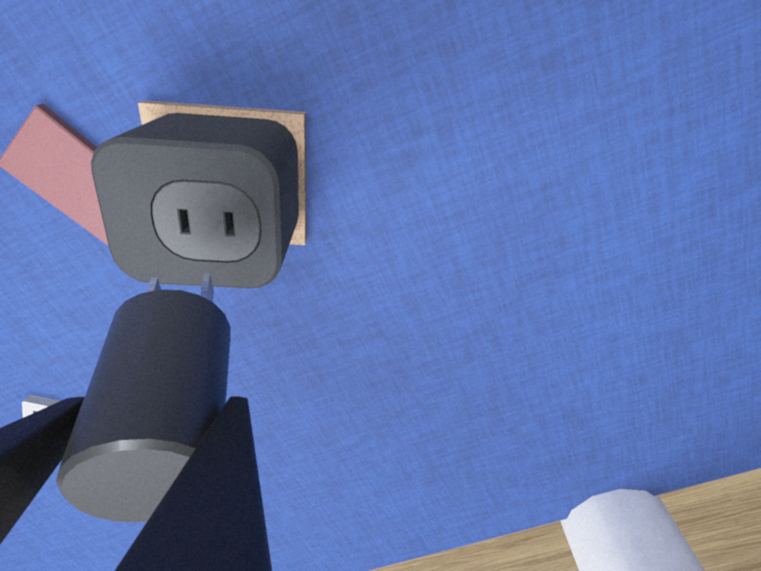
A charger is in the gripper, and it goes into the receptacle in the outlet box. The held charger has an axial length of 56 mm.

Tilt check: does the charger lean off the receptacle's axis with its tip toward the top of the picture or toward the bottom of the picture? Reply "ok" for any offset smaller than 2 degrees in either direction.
up
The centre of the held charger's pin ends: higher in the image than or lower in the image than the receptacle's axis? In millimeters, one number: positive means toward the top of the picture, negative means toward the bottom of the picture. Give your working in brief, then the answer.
Tip at (183, 284), receptacle at (206, 223)
Gap along the axis ≈ 18.9 mm
Pushed straight in, it lands at (205, 253)
Its miss has a component of 30.5 px toward the bottom of the picture
Scale that way ≈ 3.23 px/mm
Offset = 30.5 / 3.23 = 9.4 mm
So: -9.4
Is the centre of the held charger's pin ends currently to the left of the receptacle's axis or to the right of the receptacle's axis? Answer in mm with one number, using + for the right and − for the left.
-2.0
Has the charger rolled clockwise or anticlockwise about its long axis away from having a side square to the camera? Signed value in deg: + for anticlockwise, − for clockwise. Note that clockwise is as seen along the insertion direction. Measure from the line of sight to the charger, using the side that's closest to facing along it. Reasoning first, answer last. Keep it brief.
Across its tip, its midline runs from (154, 286) to (212, 281)
Square to the camera, that would run from (153, 278) to (212, 289)
So it's rolled about 20° anticlockwise
So: +20
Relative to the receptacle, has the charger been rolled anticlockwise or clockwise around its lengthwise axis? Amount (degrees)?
anticlockwise, 3 degrees
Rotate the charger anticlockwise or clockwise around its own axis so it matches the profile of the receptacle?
clockwise
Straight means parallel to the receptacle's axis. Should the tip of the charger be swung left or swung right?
It should be swung right.
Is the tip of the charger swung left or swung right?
It's swung left.
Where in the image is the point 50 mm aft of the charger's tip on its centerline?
(147, 458)
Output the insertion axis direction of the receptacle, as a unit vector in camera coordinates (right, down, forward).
[-0.02, -0.49, 0.87]
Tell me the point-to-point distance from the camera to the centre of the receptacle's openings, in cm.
14.3 cm
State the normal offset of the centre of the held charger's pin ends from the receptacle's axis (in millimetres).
9.7 mm
